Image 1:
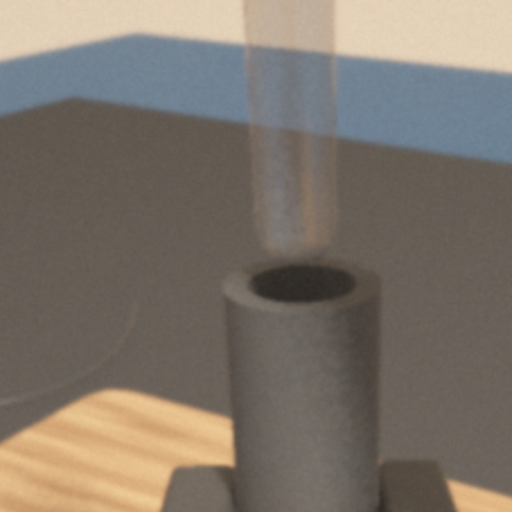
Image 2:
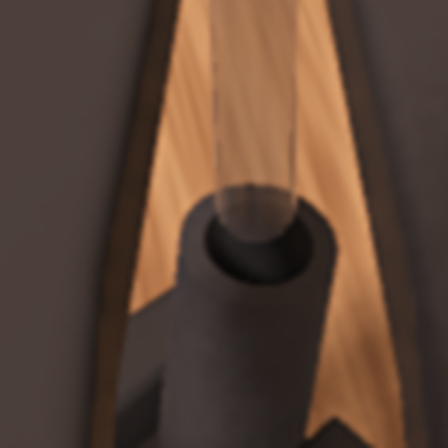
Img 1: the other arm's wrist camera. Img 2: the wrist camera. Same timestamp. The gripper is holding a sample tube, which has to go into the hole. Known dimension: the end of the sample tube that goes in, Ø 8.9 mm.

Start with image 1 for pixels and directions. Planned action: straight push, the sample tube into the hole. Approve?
Not yet. Tilt the sample tube's top 8° away from the viewer, pivoting on its bottom. Then slide it straight in.
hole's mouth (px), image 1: (302, 283)
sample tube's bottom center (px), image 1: (297, 261)
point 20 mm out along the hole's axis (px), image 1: (297, 98)
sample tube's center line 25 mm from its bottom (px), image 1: (289, 25)
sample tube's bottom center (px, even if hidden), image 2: (256, 225)
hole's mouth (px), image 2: (258, 242)
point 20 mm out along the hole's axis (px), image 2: (277, 113)
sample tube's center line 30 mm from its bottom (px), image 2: (253, 41)
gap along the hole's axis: 2.7 mm
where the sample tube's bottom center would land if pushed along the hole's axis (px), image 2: (253, 242)
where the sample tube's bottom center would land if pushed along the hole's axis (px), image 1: (298, 284)
